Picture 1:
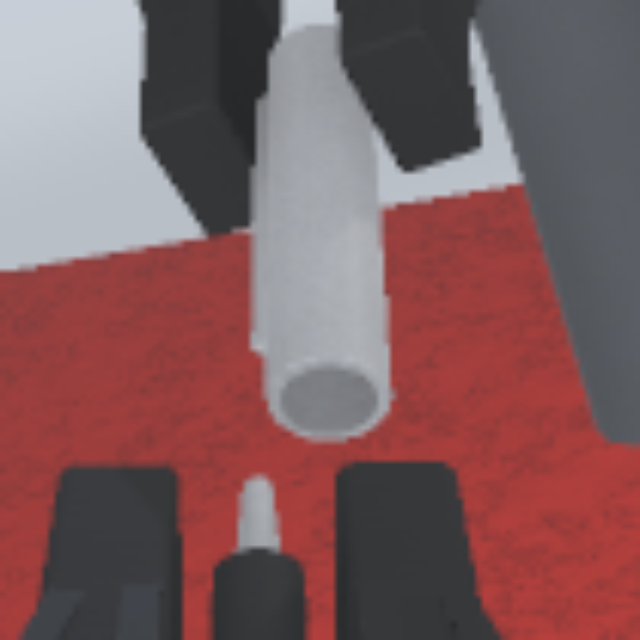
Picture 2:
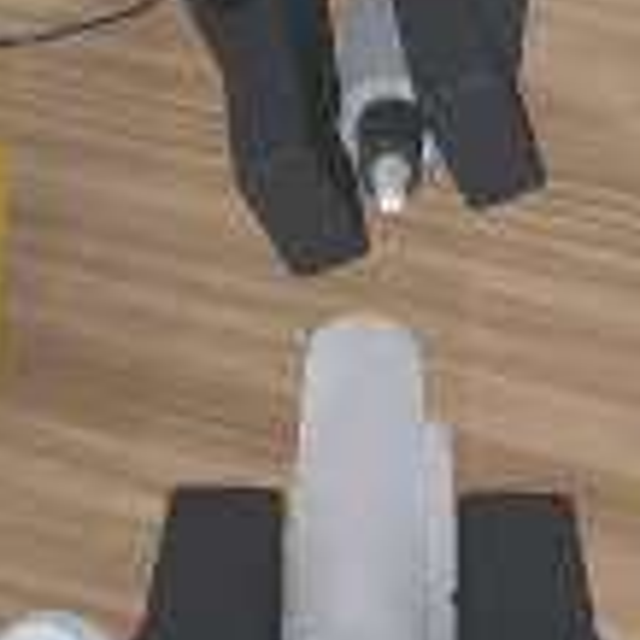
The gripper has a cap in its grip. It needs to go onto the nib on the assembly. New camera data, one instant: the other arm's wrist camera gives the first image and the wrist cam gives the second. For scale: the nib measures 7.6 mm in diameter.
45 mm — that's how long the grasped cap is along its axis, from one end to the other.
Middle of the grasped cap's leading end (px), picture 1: (329, 401)
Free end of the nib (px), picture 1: (257, 487)
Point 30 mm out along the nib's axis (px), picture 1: (254, 208)
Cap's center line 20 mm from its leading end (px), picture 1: (324, 234)
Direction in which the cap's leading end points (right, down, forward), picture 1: [-0.02, 0.59, -0.81]
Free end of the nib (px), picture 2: (390, 202)
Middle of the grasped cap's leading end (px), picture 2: (364, 363)
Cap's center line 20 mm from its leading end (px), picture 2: (359, 486)
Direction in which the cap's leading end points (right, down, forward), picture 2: [0.04, -0.31, 0.95]
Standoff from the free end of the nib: 15 mm
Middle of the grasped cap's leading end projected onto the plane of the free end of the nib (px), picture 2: (365, 290)
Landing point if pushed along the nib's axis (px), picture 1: (336, 549)
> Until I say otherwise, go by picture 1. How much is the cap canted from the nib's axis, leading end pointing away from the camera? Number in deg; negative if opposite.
-1
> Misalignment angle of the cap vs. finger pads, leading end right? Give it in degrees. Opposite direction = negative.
0
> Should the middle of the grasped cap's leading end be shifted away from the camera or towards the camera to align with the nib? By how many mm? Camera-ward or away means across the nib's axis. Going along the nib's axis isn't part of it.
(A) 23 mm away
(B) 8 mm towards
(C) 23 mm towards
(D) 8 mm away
B
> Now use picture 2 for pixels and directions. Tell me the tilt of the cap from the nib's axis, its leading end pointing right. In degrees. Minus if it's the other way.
0
